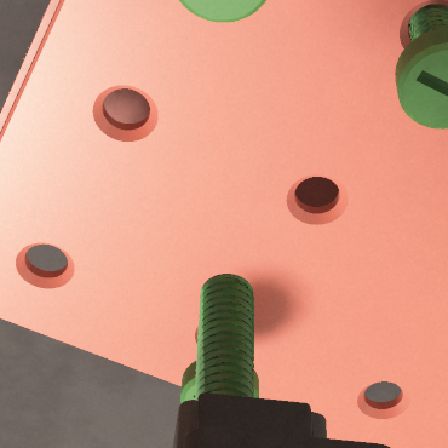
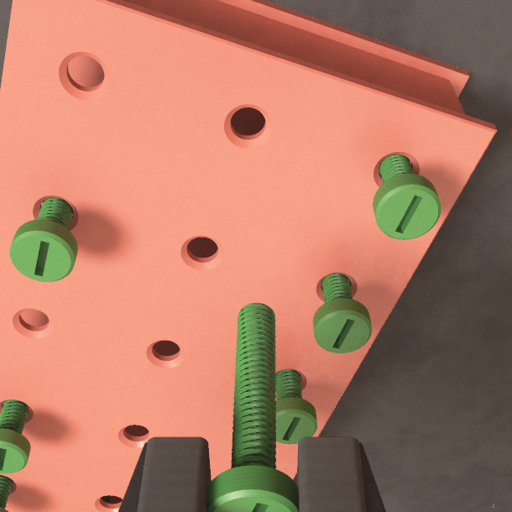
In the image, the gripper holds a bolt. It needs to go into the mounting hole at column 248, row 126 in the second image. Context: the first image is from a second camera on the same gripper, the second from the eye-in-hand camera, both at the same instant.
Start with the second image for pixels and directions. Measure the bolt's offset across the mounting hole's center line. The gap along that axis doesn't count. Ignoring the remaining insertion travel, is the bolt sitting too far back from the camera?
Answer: Yes.

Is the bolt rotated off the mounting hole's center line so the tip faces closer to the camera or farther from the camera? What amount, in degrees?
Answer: 1 deg closer
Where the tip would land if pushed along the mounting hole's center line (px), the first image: (234,123)
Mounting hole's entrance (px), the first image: (125,114)
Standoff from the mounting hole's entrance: 35 mm
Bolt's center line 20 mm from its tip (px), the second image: (254,411)
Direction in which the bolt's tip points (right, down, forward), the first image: [0.00, -0.67, 0.75]
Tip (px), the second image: (256,315)
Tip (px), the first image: (227,292)
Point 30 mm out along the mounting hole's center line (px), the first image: (99,254)
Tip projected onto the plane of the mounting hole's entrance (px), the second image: (253,196)
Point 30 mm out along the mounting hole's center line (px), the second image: (249,221)
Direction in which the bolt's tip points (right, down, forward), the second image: [0.00, -0.67, 0.75]

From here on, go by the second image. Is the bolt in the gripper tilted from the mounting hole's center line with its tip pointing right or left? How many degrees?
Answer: 2 deg right

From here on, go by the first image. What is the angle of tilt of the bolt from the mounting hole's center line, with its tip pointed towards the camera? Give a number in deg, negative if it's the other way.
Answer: 2

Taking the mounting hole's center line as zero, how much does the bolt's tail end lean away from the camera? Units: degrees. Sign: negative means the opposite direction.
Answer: 2
